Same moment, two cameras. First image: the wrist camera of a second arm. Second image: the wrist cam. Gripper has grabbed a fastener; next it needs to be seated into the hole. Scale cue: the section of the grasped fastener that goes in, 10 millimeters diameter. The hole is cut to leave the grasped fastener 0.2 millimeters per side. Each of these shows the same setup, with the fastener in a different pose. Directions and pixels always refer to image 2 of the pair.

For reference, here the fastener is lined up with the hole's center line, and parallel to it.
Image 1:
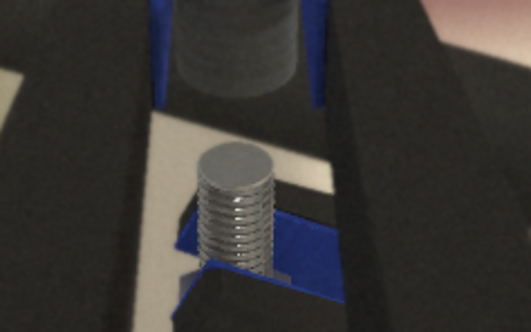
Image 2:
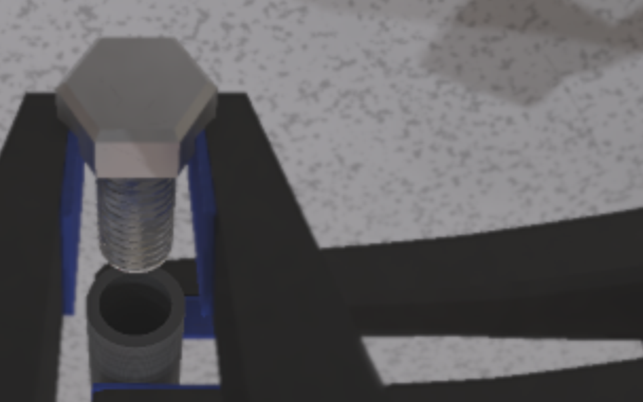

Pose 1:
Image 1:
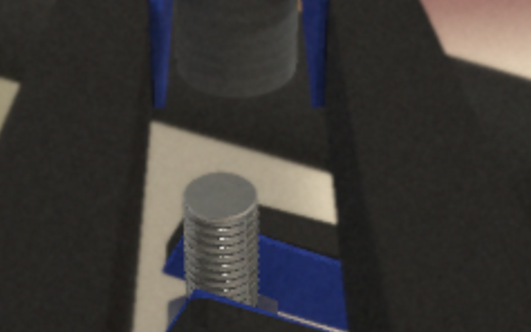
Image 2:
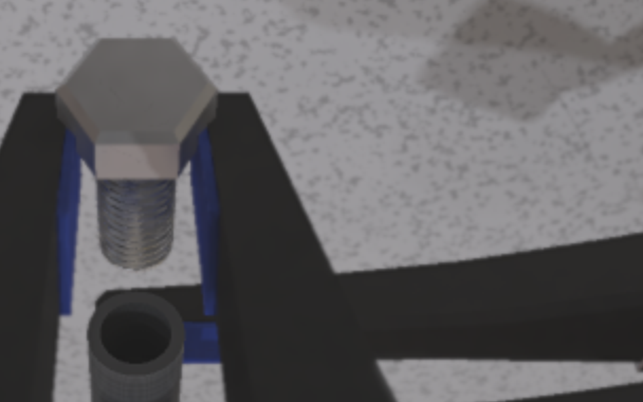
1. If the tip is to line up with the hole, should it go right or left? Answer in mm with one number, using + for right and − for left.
0
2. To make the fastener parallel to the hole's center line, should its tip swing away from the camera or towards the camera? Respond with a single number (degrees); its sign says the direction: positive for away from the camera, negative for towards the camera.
0
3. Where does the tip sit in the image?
(136, 242)
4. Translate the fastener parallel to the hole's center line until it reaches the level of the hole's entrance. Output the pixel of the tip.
(135, 321)

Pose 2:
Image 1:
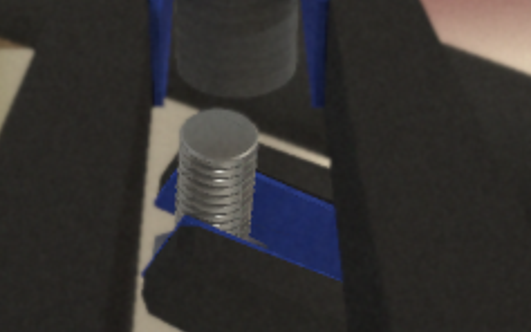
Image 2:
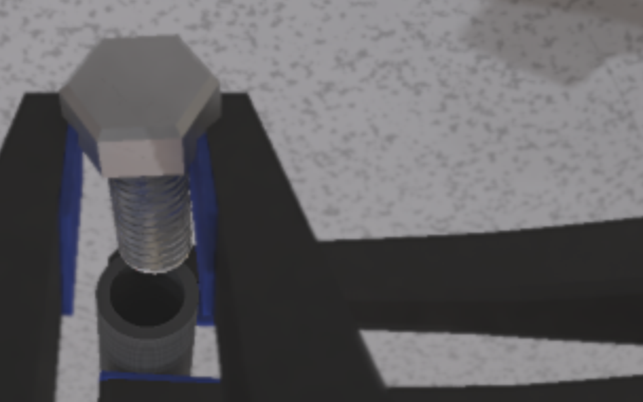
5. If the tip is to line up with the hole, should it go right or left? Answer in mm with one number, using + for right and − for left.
-1
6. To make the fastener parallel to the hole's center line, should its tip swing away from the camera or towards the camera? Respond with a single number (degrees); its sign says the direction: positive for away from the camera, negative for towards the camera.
+4
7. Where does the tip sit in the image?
(155, 244)
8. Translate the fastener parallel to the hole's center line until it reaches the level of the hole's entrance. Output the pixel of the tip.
(154, 280)
